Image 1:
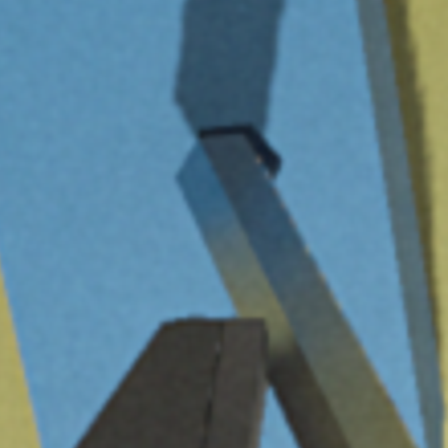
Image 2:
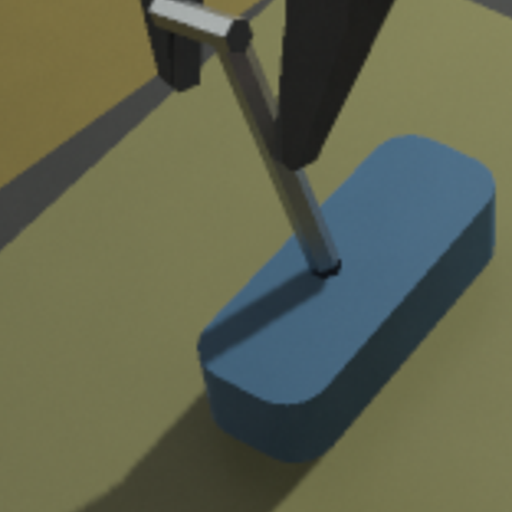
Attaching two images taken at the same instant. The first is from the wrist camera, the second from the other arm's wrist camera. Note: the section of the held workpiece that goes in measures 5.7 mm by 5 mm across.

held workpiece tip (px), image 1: (219, 171)
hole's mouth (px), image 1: (233, 166)
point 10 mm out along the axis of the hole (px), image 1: (216, 240)
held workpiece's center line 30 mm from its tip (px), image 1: (333, 399)
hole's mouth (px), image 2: (325, 266)
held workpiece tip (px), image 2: (324, 263)
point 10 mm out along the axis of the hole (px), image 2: (320, 227)
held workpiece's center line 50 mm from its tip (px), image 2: (222, 19)
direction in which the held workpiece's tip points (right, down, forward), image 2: [0.21, 0.67, 0.71]
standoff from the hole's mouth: 2 mm
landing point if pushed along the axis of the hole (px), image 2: (325, 269)
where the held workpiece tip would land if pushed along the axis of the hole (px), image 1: (222, 158)
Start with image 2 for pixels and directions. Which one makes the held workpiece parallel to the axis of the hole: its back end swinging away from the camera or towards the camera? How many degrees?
towards, 11 degrees
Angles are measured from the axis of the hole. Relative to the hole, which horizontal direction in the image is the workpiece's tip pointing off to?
Right
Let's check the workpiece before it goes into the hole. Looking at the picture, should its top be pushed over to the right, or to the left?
Right
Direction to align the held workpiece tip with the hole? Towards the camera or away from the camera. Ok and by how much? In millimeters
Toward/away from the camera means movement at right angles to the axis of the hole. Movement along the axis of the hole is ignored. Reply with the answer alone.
away, 1 mm
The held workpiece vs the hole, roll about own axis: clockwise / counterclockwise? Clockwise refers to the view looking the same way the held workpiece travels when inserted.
clockwise
